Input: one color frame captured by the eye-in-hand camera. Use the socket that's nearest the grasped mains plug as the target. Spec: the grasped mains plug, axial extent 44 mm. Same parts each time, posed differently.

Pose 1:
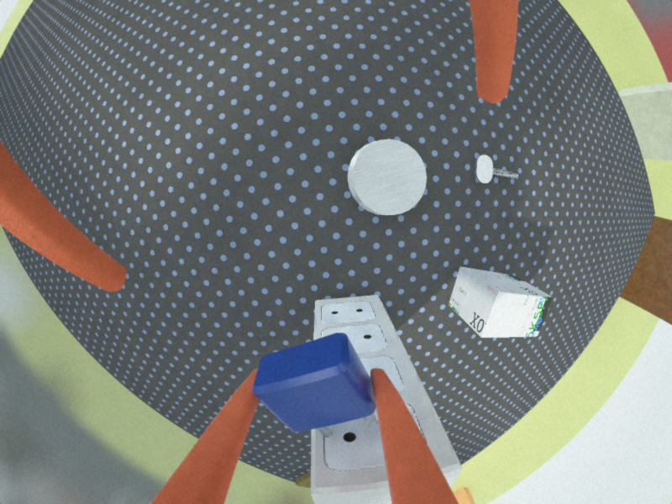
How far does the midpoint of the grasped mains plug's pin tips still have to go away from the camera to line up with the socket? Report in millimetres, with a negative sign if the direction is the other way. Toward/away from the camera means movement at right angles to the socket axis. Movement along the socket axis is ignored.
0

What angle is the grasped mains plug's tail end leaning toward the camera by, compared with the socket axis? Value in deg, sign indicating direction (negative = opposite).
8

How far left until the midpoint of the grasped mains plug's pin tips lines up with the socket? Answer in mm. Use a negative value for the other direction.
-9

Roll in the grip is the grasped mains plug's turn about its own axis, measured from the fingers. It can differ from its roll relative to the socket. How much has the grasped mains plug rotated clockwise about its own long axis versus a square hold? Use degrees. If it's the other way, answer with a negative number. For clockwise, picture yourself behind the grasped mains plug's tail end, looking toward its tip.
-1

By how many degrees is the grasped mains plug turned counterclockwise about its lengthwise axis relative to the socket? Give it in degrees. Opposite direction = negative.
-3

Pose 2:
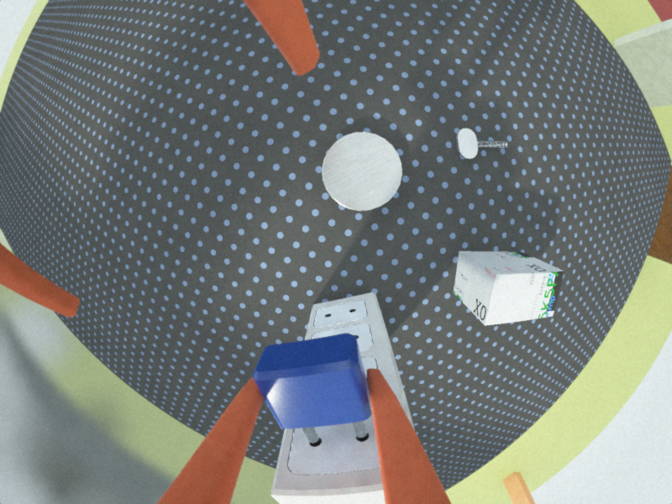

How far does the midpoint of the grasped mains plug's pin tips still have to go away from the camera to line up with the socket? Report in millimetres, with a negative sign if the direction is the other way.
0

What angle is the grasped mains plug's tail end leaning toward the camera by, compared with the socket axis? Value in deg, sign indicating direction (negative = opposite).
0

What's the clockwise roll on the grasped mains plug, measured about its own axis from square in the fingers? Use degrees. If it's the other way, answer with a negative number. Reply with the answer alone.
1

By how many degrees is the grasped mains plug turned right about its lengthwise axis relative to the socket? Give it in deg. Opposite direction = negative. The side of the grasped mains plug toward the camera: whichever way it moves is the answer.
0

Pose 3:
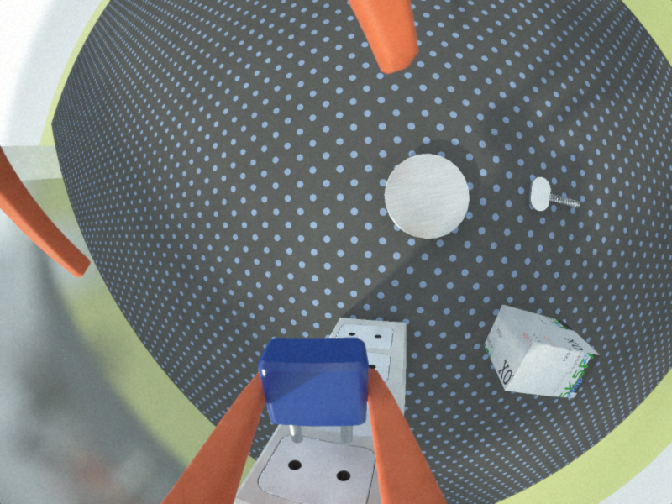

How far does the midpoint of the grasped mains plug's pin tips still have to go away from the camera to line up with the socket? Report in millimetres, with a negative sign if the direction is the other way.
-11

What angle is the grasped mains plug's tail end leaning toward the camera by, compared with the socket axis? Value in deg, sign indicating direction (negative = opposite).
0

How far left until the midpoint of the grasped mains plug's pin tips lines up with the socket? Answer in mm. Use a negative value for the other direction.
2

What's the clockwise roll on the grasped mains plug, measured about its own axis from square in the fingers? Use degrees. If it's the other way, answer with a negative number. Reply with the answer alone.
0

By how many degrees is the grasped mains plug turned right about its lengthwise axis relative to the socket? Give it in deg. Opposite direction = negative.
14

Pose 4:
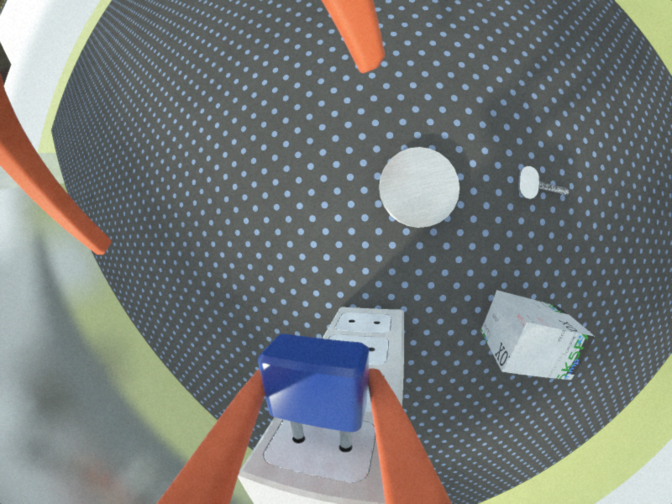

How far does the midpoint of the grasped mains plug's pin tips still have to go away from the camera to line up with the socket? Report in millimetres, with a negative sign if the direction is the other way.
0

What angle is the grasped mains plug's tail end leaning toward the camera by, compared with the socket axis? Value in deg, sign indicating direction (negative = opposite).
0

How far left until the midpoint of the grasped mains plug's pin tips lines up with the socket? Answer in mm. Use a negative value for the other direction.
0

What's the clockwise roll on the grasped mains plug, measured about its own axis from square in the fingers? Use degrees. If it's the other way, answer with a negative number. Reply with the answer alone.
13

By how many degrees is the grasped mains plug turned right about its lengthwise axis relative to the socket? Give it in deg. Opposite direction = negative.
0

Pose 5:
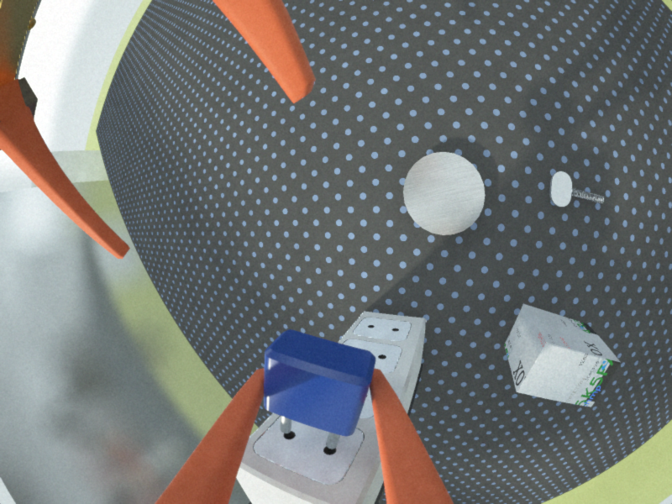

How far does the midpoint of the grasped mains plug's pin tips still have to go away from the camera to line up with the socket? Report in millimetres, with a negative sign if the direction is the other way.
2

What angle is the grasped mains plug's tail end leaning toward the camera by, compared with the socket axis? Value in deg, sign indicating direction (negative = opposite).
4

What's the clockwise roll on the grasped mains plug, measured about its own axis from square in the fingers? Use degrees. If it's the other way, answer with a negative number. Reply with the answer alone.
14

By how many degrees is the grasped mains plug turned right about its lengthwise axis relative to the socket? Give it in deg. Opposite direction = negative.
10

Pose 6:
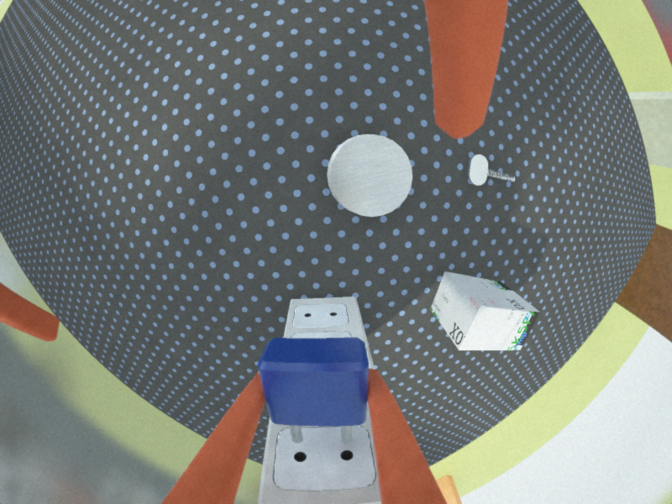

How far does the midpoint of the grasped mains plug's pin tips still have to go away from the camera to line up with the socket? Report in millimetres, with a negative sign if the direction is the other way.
-2

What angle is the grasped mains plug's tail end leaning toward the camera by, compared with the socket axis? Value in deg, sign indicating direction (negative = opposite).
-8

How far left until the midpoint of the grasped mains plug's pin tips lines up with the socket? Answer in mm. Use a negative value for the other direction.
0

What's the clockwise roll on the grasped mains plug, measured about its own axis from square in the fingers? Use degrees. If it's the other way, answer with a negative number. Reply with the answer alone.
0

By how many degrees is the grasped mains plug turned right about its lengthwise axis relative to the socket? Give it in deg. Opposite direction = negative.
-3

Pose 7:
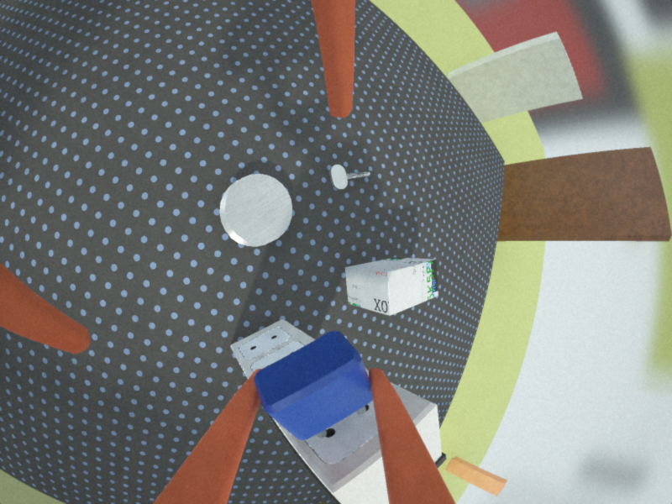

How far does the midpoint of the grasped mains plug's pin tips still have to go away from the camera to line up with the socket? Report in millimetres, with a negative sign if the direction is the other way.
4

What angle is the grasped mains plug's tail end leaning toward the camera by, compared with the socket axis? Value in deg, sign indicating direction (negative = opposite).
17

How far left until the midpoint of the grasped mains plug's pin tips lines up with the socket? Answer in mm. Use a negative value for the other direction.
-2

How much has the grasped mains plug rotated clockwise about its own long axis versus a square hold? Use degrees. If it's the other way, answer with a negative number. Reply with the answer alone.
-28

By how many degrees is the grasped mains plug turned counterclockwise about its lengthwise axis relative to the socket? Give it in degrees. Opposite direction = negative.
-12

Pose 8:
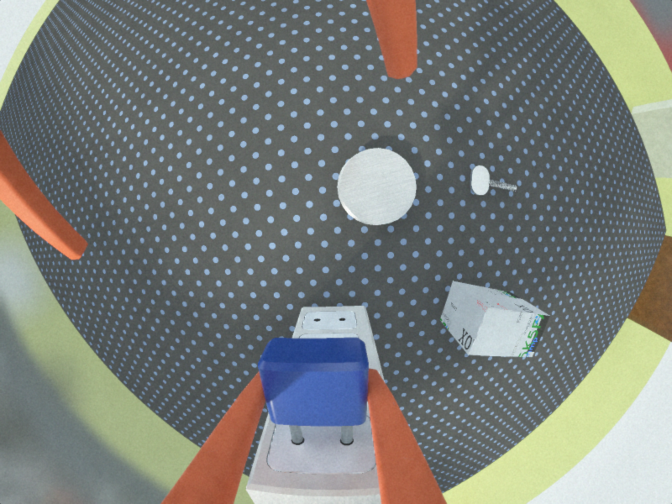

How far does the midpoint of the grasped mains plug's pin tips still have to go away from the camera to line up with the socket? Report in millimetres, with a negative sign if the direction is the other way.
0

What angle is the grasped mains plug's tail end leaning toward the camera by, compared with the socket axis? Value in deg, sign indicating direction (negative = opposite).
0

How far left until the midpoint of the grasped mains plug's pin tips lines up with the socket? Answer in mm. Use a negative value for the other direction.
0

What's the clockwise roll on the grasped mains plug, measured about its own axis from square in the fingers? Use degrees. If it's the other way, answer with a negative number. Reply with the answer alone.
0

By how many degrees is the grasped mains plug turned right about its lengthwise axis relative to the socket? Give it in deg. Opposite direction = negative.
0
